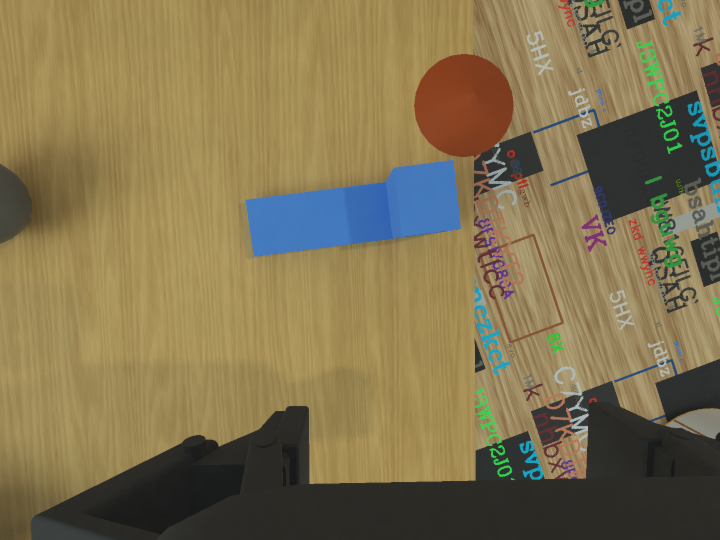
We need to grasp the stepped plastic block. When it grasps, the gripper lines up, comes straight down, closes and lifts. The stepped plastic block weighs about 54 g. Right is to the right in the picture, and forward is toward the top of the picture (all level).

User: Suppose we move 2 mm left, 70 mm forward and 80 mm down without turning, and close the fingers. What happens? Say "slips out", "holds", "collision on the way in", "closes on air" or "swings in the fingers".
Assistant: holds

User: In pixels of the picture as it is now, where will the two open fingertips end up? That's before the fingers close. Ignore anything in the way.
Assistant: (324, 217) and (480, 217)

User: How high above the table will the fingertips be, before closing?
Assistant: 29 mm

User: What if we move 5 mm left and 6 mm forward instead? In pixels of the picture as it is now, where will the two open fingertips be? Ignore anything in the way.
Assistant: (292, 427) and (571, 423)

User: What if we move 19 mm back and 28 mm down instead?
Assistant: (319, 454) and (532, 451)

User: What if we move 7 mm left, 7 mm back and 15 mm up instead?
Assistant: (274, 513) and (599, 506)

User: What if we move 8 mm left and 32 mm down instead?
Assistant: (299, 397) and (508, 394)

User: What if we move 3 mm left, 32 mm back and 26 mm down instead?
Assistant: (310, 492) and (525, 488)

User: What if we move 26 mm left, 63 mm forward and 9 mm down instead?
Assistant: (220, 219) and (487, 219)
